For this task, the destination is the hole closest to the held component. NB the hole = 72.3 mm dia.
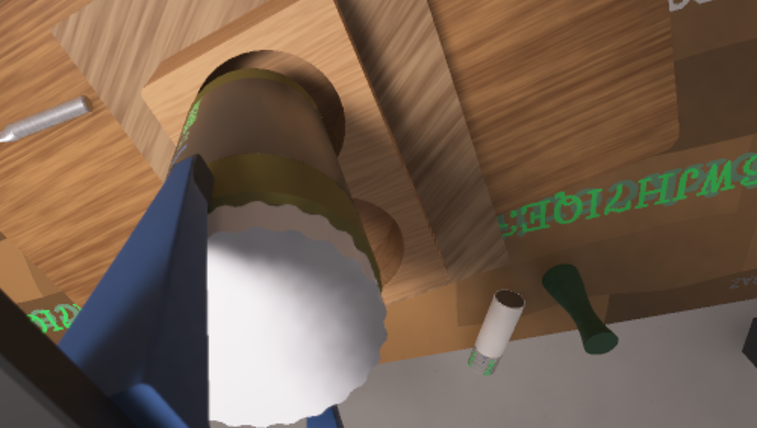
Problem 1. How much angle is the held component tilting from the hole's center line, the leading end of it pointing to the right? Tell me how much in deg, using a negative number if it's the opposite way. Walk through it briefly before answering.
Leading end at [254, 139]
50 mm back along its center line: [255, 183]
If it were straight, that would be at [245, 193]
The difference has a component of 8.8 px to the right
At about 2.59 px/mm, that's 8.8 / 2.59 = 3.4 mm
Its tail end leans asin(3.4 / 50) = 4° that way, so its leading end points to the left
So: -4

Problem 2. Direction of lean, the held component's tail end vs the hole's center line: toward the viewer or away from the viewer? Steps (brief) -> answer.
Leading end at [254, 139]
50 mm back along its center line: [255, 183]
If it were straight, that would be at [245, 193]
The difference has a component of 11.1 px toward the viewer
At about 2.26 px/mm, that's 11.1 / 2.26 = 4.9 mm
Its tail end leans asin(4.9 / 50) = 6° that way, so its leading end points away from the viewer
So: Toward

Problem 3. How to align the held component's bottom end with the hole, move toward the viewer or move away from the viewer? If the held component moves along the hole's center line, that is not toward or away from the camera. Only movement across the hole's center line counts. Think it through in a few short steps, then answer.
Leading end at [254, 139], hole at [268, 129]
Gap along the axis ≈ 5.3 mm
Pushed straight in, it lands at [255, 135]
Its miss has a component of 7.2 px away from the viewer
Scale that way ≈ 1.99 px/mm
Offset = 7.2 / 1.99 = 3.6 mm
So: Toward
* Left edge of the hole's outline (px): [191, 116]
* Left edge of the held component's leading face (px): [189, 130]
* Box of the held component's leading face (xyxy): [189, 72, 319, 198]
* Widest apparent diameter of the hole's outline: 154 px
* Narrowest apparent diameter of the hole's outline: 145 px
